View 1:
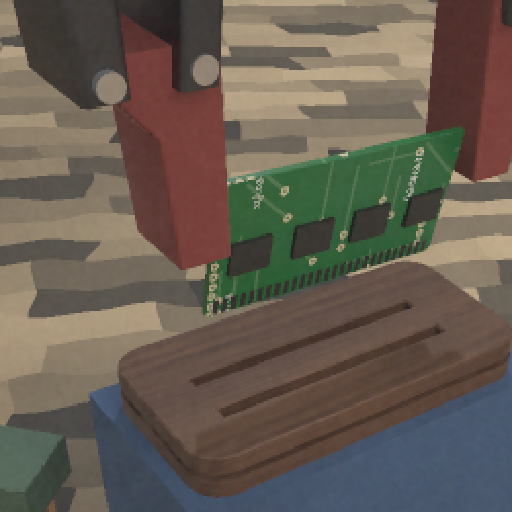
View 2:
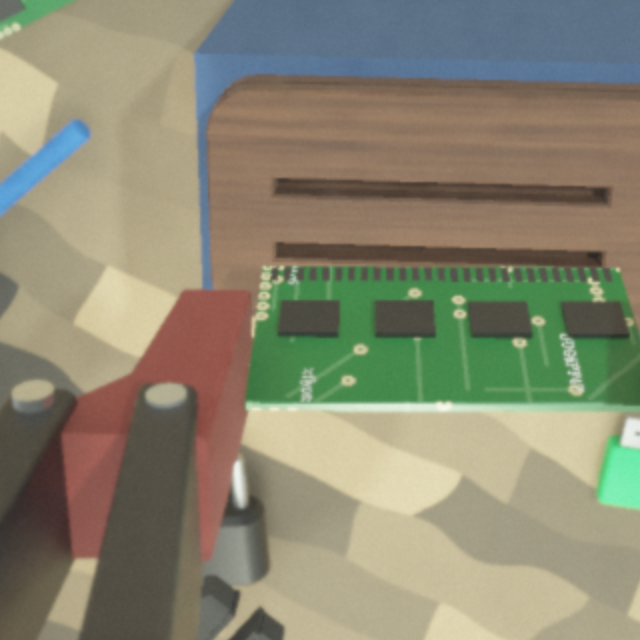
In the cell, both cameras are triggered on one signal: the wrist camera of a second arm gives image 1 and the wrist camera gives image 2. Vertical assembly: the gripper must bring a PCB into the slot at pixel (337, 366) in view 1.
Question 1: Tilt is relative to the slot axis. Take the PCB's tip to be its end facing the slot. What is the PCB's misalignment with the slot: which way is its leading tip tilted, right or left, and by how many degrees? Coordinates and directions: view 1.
Left, 9 degrees
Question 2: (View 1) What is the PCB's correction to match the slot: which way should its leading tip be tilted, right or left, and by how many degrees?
Right, 9 degrees
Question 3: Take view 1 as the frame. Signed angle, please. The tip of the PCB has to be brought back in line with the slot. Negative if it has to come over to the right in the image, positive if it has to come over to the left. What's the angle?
-9°
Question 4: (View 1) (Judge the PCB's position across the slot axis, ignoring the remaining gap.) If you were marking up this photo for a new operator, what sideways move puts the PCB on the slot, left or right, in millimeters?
Right, 3.6 mm
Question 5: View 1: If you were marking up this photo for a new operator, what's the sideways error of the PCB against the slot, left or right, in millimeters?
Left, 3.6 mm
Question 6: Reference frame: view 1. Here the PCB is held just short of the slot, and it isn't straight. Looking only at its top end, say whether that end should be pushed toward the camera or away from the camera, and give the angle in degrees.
Away from the camera, 9°
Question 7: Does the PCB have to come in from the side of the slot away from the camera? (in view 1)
Yes
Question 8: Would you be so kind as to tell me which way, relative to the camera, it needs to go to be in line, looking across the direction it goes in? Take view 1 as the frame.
Toward the camera
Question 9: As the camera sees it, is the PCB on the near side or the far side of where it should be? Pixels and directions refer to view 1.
the far side
